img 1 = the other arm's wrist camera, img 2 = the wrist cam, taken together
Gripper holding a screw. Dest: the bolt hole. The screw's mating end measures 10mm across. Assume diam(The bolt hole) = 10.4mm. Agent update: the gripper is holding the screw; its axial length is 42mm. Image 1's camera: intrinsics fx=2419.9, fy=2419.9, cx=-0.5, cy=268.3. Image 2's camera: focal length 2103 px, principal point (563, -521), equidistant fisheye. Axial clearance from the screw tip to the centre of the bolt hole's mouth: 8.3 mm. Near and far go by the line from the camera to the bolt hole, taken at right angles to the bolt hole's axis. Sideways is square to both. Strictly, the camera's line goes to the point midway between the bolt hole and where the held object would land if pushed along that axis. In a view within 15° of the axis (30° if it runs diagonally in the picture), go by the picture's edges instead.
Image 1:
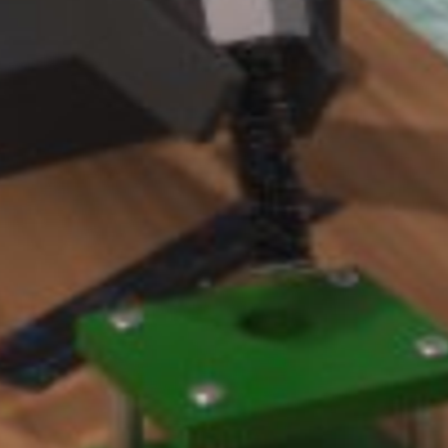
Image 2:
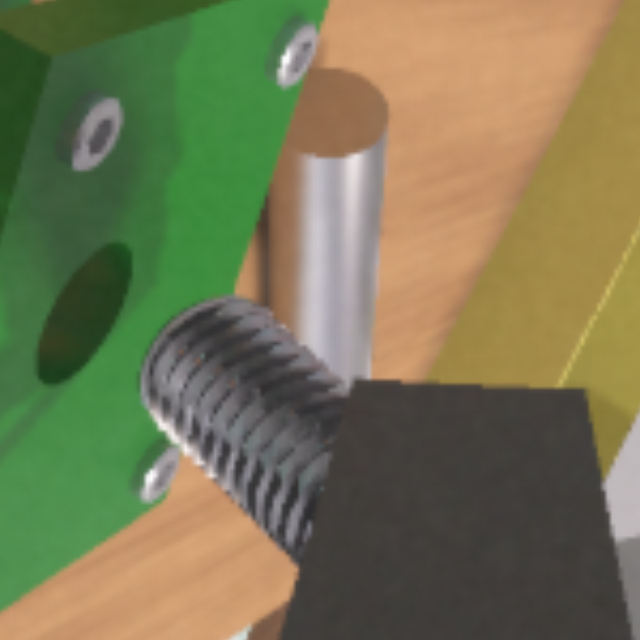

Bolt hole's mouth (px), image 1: (274, 324)
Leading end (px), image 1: (284, 270)
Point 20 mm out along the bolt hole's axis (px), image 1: (278, 194)
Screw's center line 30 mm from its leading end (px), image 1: (249, 63)
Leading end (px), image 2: (205, 359)
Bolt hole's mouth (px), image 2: (85, 314)
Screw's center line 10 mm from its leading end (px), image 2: (294, 446)
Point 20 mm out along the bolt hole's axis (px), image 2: (362, 464)
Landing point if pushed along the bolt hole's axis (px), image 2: (93, 297)
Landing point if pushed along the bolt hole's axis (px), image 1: (282, 323)

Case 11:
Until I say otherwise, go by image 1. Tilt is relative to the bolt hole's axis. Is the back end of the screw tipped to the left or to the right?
left

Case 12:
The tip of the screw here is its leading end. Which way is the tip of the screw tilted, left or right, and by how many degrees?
Right, 11 degrees

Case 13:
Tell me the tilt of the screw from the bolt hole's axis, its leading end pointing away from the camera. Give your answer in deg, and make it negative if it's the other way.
-27

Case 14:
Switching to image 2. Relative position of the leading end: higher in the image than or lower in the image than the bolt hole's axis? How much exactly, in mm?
Higher, 1.2 mm

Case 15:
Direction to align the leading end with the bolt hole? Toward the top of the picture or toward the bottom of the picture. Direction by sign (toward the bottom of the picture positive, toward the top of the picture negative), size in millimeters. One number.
1.2

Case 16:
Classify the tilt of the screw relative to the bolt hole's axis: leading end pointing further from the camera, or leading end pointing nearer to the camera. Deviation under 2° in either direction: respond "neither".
Further

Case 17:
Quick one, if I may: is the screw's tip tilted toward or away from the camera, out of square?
Away
